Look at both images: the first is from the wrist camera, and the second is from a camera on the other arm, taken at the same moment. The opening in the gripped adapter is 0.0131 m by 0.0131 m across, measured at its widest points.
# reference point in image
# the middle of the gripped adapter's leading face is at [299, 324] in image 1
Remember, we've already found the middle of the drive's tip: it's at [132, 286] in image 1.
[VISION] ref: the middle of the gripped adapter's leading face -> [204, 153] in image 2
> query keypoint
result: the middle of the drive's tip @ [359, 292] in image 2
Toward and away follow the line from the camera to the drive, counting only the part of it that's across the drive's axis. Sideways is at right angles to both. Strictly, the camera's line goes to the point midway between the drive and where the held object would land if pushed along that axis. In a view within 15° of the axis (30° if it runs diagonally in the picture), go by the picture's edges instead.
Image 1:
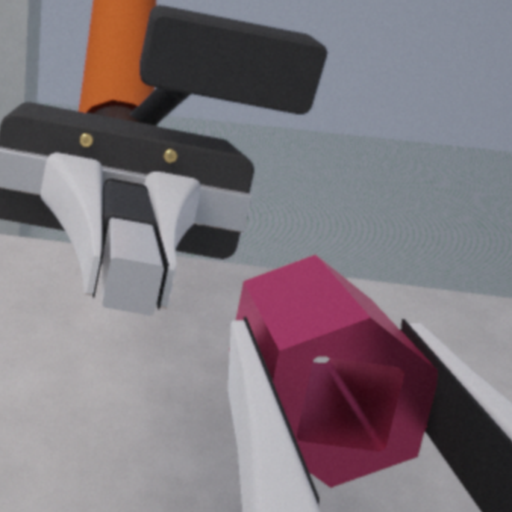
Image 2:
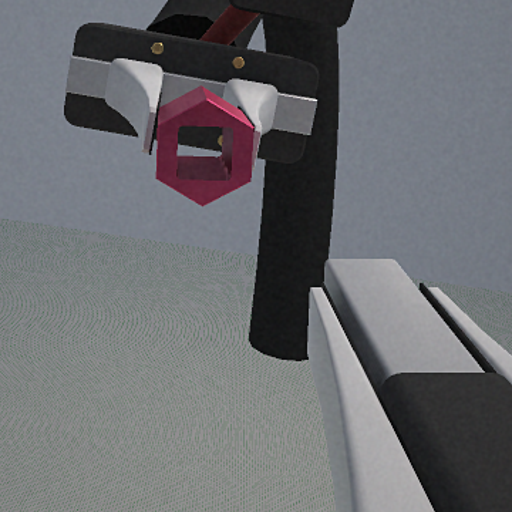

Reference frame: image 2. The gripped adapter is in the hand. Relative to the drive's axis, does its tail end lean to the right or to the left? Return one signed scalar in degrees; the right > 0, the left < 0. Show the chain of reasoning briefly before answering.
Leading end at [204, 153]
20 mm back along its center line: [199, 136]
If it were straight, that would be at [200, 133]
The difference has a component of 2.0 px to the left
At about 3.72 px/mm, that's 2.0 / 3.72 = 0.5 mm
Its tail end leans asin(0.5 / 20) = 1° that way, so its leading end points to the right
Answer: -1
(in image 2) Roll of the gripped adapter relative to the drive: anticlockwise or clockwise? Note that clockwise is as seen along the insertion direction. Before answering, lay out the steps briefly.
Across its leading end, its midline runs from [156, 152] to [252, 155]
Matched to the drive, that would run from [156, 153] to [252, 153]
So it's rolled about 2° anticlockwise
Answer: anticlockwise
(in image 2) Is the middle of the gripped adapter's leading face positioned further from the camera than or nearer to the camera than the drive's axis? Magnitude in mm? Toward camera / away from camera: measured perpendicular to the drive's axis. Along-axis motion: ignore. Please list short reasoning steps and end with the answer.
Image 2: leading end at [204, 153], drive at [359, 292]
Image 1: leading end at [299, 324], drive at [132, 286]
Let g be the gap along the axis, d the offset away from image 2's camera, and s the offset to the right in image 2
s ≈ -17.7 mm
In image 2 it looks 43.3 mm out along the axis: 0.52 g - 0.85 d - 0.12 s = 43.3
In image 1 it looks 9.7 mm out along the axis: 0.35 g + 0.71 d - 0.61 s = 9.7
Solving: g = 42.5 mm, d = -22.5 mm
Answer: 22.5 mm nearer
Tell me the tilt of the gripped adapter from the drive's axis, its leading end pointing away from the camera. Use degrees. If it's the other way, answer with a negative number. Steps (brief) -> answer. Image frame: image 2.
Leading end at [204, 153]
20 mm back along its center line: [199, 136]
If it were straight, that would be at [200, 133]
The difference has a component of 2.3 px further from the camera
At about 3.63 px/mm, that's 2.3 / 3.63 = 0.6 mm
Its tail end leans asin(0.6 / 20) = 2° that way, so its leading end points nearer to the camera
Answer: -2
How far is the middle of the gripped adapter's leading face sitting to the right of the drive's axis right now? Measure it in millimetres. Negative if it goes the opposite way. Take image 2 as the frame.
-17.7
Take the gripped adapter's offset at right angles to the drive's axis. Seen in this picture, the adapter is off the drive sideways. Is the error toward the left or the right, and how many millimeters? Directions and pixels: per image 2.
Toward the left, 17.7 mm
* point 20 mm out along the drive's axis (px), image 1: [136, 321]
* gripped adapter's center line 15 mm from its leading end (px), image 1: [327, 368]
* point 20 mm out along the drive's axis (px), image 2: [331, 246]
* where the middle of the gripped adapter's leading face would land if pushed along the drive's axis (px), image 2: [217, 218]
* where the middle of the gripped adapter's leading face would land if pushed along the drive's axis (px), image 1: [249, 250]
